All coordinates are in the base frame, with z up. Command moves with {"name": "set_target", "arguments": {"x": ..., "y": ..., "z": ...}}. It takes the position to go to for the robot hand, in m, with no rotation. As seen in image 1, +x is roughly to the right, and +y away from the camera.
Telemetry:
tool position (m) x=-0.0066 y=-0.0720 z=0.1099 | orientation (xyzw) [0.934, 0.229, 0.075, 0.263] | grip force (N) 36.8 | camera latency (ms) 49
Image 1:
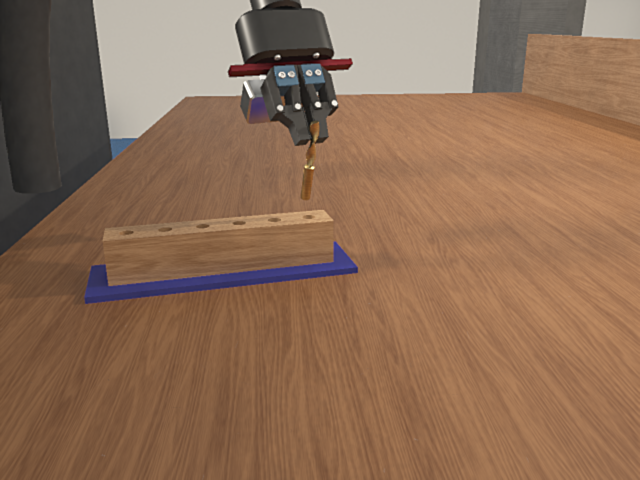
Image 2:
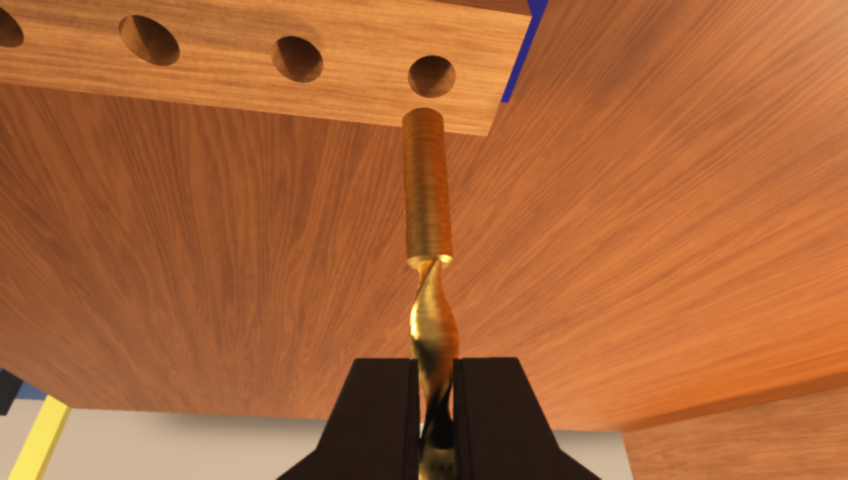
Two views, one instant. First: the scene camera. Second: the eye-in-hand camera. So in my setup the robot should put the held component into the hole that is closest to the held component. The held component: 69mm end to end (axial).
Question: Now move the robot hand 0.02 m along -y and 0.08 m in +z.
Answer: {"name": "set_target", "arguments": {"x": -0.0066, "y": -0.0920, "z": 0.1899}}
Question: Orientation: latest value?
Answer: [0.934, 0.229, 0.075, 0.263]
